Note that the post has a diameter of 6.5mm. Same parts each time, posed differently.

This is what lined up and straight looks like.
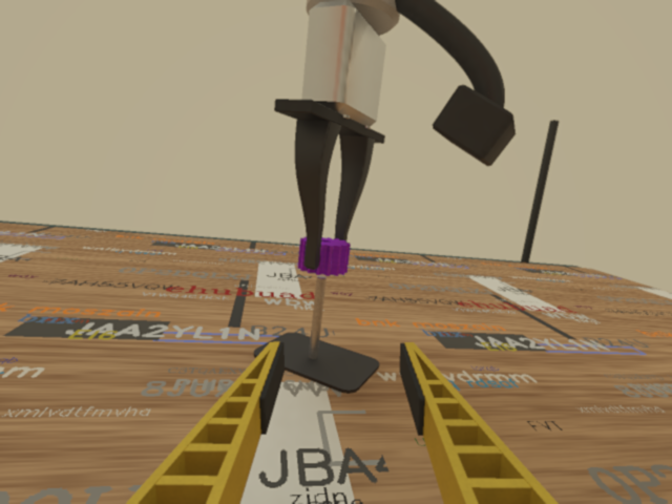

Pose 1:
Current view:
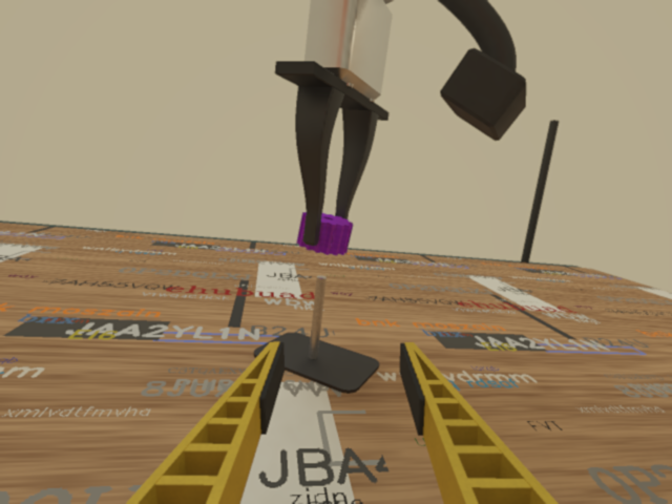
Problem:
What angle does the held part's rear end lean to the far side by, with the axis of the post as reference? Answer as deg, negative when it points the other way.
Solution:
-5
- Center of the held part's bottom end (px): (321,246)
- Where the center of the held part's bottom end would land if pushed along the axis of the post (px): (318,278)
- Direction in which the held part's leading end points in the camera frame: [-0.22, 0.94, 0.26]

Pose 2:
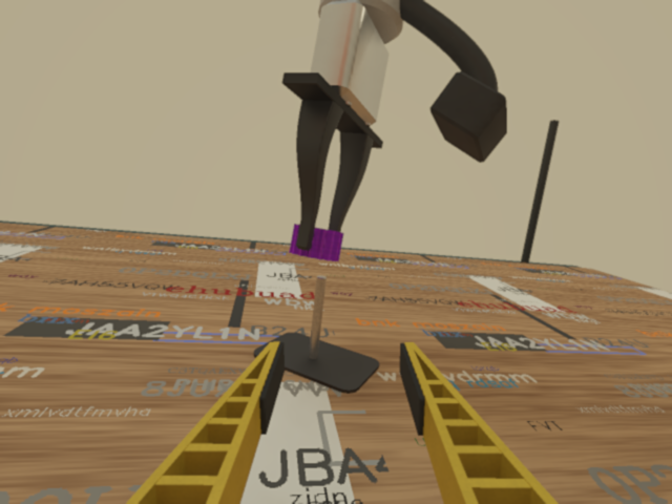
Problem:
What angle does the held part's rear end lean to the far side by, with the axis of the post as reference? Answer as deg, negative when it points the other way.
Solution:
8
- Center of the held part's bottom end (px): (313,256)
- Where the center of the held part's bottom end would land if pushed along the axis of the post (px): (311,275)
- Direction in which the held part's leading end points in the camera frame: [-0.18, 0.98, 0.04]

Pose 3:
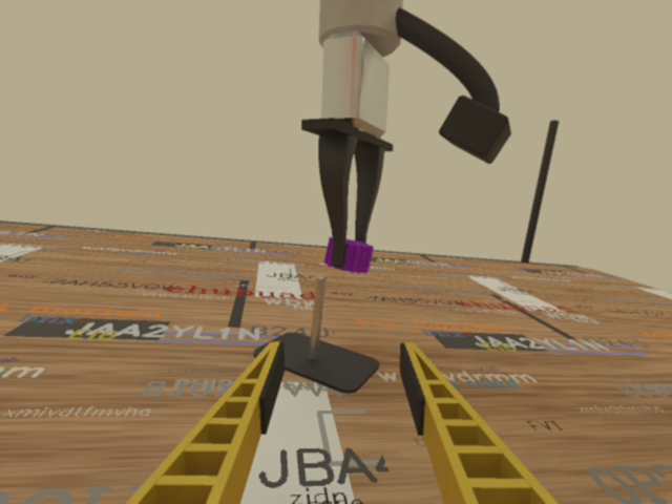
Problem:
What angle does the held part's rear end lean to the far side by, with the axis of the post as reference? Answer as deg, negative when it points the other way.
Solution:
3
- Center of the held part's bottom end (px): (345,267)
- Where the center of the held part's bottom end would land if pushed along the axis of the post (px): (345,270)
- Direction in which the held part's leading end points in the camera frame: [-0.21, 0.97, 0.14]

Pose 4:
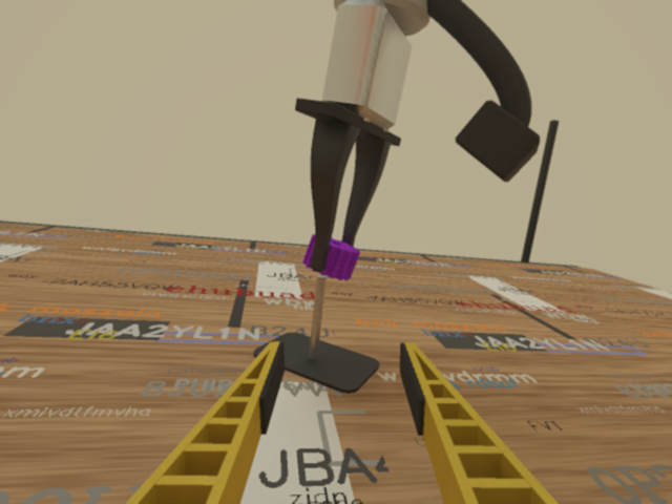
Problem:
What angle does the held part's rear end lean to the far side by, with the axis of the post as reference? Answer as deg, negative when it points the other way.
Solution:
0
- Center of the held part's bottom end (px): (326,270)
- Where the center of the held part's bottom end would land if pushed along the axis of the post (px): (325,278)
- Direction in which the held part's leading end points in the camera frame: [-0.35, 0.92, 0.18]

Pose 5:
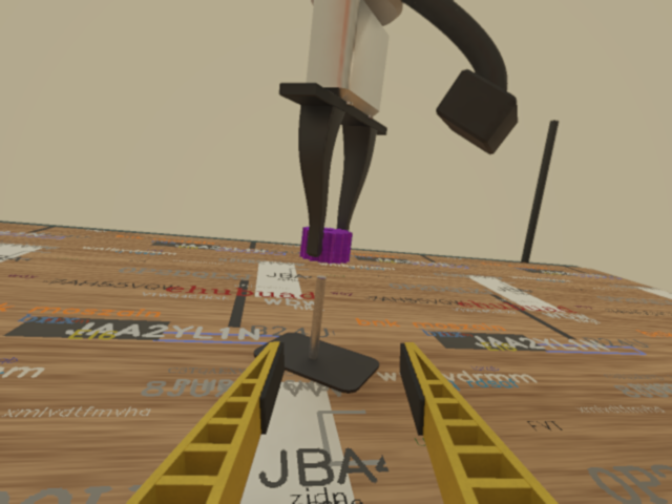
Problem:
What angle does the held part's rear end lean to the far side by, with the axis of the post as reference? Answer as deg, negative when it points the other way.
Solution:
1
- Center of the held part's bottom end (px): (324,258)
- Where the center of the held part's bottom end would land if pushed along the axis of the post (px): (322,276)
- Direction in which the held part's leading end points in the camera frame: [-0.12, 0.98, 0.17]

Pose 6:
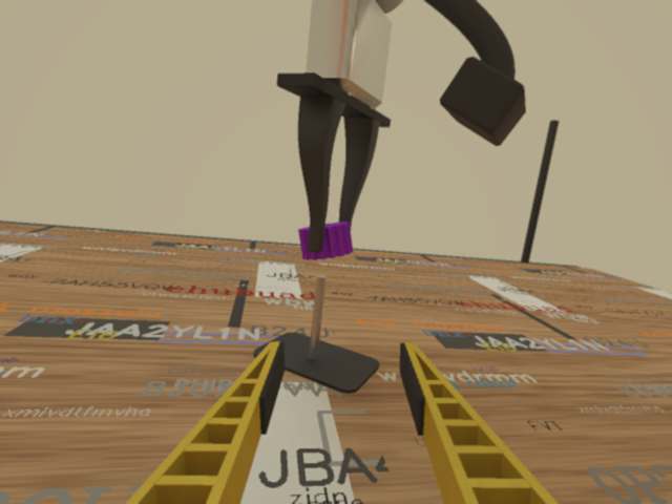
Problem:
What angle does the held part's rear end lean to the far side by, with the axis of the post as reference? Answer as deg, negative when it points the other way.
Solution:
2
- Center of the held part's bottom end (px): (327,254)
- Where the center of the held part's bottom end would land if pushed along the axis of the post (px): (325,278)
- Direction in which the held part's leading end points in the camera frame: [0.14, 0.98, 0.15]

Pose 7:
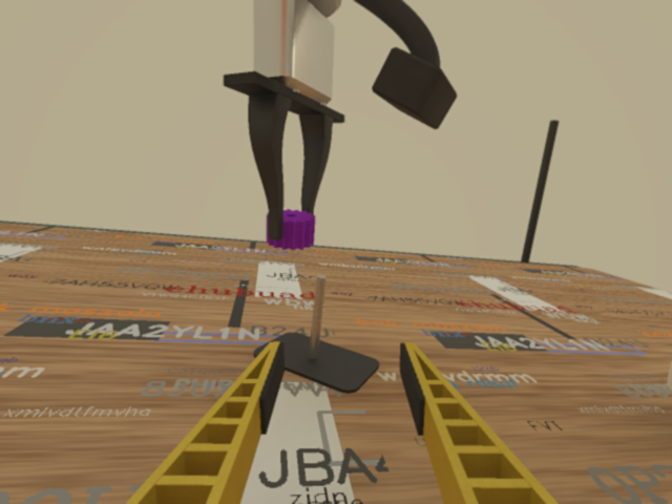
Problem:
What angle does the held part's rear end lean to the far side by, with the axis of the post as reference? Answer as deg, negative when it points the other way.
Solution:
-9
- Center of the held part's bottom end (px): (290,242)
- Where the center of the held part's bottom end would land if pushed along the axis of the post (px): (288,267)
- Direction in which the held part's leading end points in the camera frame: [-0.08, 0.93, 0.35]
